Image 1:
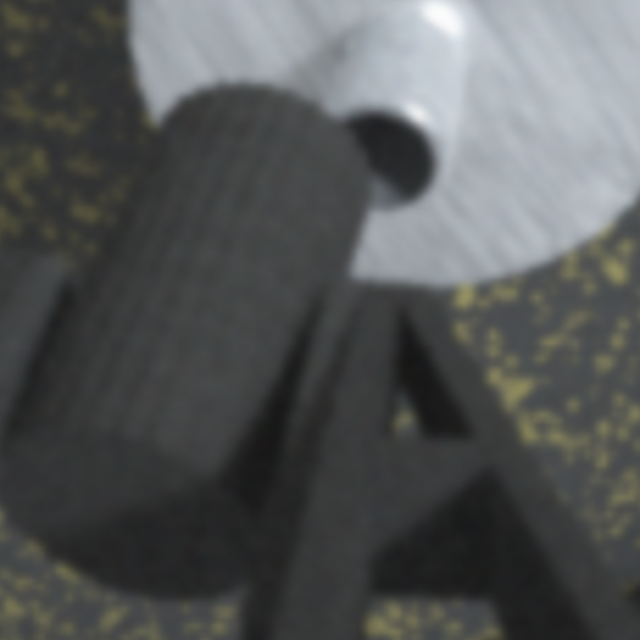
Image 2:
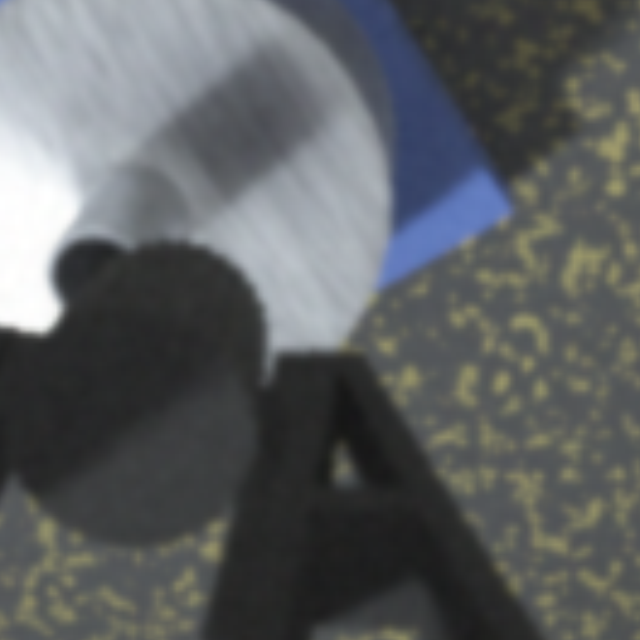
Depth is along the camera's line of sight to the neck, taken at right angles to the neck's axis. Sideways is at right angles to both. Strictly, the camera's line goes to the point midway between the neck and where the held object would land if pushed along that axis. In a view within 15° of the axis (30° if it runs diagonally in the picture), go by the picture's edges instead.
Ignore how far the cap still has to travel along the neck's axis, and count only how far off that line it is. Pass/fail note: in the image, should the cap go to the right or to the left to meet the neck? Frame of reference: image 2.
To the left

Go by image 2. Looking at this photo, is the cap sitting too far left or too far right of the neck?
It's sitting too far right.

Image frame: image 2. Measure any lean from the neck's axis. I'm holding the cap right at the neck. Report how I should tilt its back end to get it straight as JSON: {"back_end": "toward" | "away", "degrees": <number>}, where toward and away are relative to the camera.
{"back_end": "away", "degrees": 13}
